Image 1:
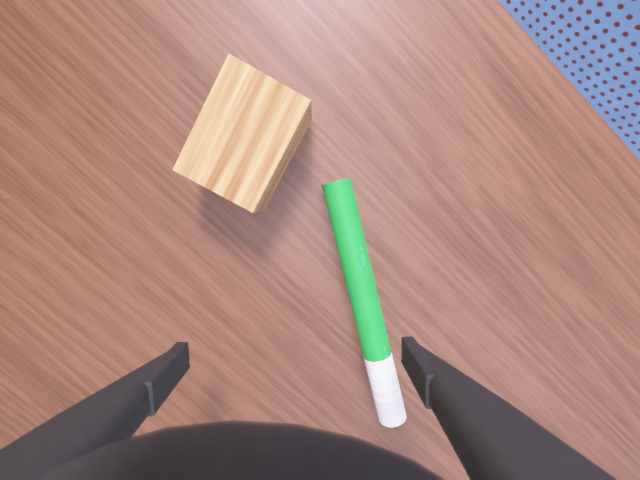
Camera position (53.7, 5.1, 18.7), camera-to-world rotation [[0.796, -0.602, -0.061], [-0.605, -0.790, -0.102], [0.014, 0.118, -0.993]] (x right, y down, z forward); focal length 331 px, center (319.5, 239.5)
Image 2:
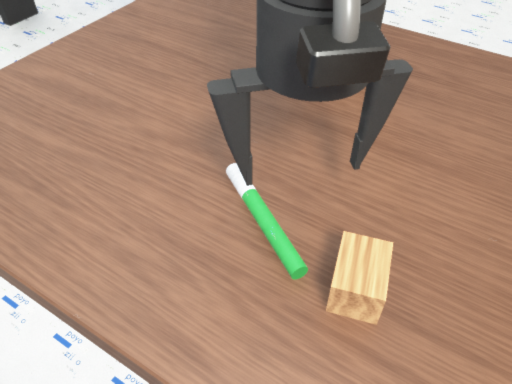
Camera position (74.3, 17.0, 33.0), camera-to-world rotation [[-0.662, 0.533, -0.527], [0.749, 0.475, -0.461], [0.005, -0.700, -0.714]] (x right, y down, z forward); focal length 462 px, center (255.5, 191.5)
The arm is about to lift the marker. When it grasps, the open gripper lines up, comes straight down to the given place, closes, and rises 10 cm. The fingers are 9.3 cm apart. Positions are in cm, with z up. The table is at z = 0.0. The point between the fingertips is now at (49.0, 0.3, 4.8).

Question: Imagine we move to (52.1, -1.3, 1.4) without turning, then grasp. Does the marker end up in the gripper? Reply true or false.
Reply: false

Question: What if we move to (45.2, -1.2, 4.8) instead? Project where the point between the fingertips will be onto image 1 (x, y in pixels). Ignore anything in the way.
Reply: (248, 427)

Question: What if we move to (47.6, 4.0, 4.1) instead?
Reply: (222, 301)

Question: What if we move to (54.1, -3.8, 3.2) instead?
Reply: (430, 342)

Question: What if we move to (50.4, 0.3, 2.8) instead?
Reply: (319, 317)

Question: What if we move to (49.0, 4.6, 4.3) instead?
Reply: (237, 274)

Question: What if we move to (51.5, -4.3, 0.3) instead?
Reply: (381, 352)

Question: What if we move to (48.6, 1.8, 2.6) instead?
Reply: (272, 315)

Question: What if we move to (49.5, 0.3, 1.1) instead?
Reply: (305, 317)
